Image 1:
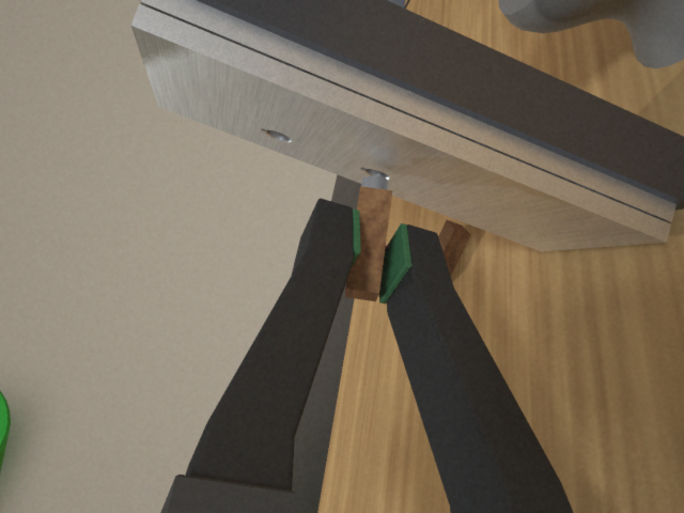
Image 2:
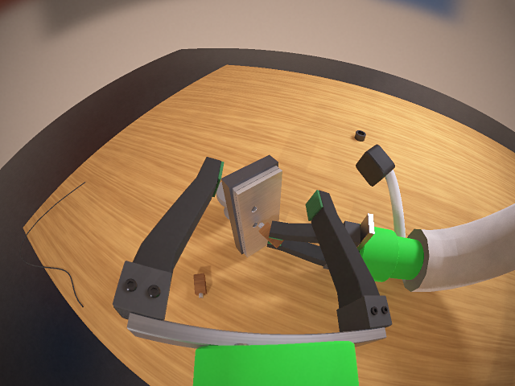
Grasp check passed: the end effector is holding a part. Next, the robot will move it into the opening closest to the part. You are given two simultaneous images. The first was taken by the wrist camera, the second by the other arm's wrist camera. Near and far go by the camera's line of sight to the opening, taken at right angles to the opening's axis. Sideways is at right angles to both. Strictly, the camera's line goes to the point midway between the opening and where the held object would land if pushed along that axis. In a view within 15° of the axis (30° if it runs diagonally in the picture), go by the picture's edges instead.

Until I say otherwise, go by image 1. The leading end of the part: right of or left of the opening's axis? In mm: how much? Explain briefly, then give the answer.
Leading end at (377, 179), opening at (376, 174)
Gap along the axis ≈ 2.6 mm
Pushed straight in, it lands at (380, 170)
Its miss has a component of 2.4 px right
Scale that way ≈ 3.79 px/mm
Offset = 2.4 / 3.79 = 0.6 mm
=> Right, 0.6 mm
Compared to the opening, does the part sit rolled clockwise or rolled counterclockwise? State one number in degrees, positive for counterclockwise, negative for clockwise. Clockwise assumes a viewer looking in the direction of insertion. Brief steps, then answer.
Across its leading end, its midline runs from (364, 178) to (390, 181)
Matched to the opening, that would run from (365, 176) to (389, 182)
So it's rolled about 16° counterclockwise
=> 16
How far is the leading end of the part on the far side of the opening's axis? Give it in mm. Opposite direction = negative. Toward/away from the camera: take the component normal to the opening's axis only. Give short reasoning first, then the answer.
Image 1: leading end at (377, 179), opening at (376, 174)
Image 2: leading end at (260, 224), opening at (255, 225)
Let g be the gap along the axis, d the offset away from image 1's camera, and s the offset to the right in image 1
s ≈ 0.6 mm
In image 1 it looks 1.3 mm out along the axis: 0.96 g + 0.26 d = 1.3
In image 2 it looks 4.4 mm across the axis (right is positive): -0.99 d - 0.12 s = 4.4
Solving: g = 2.6 mm, d = -4.5 mm
=> -4.5
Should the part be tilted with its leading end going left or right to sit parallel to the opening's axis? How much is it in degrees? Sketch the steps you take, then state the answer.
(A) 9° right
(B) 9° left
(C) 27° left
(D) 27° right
Leading end at (377, 179)
30 mm back along its center line: (361, 293)
If it were straight, that would be at (342, 290)
The difference has a component of 19.1 px right
At about 4.0 px/mm, that's 19.1 / 4.0 = 4.8 mm
Its tail end leans asin(4.8 / 30) = 9° that way, so its leading end points left
=> A
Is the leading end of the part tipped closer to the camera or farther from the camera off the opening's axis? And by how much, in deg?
Farther, 7°
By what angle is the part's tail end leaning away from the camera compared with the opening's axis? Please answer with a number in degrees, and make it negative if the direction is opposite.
-7
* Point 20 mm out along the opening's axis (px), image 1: (354, 244)
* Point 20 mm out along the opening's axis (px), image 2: (266, 237)
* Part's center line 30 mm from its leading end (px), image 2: (280, 242)
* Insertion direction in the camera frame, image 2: [-0.58, -0.59, 0.55]
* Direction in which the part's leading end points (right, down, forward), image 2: [-0.70, -0.60, 0.39]
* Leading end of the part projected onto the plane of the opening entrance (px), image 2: (258, 222)
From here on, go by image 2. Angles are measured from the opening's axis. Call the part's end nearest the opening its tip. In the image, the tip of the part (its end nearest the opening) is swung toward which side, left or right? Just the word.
left
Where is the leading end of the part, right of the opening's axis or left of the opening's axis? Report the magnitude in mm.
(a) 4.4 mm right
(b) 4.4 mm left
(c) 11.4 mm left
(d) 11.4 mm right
a
